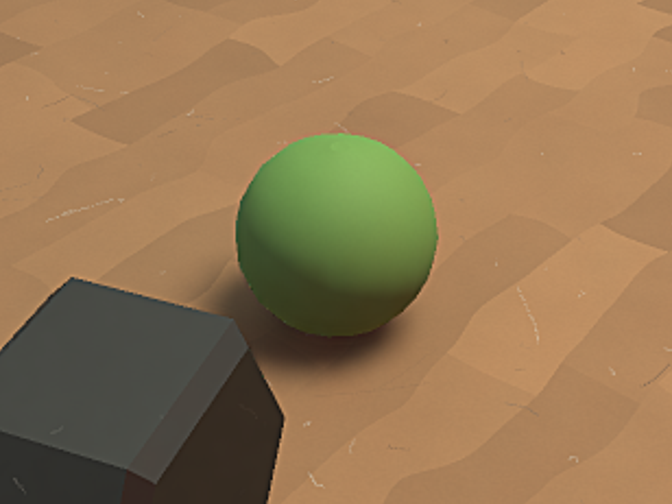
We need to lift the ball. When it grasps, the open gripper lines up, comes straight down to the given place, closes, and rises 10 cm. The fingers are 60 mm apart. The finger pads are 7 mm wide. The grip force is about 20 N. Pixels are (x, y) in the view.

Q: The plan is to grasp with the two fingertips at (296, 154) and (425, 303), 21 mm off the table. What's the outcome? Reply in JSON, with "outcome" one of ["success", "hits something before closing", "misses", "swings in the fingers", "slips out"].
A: {"outcome": "success"}
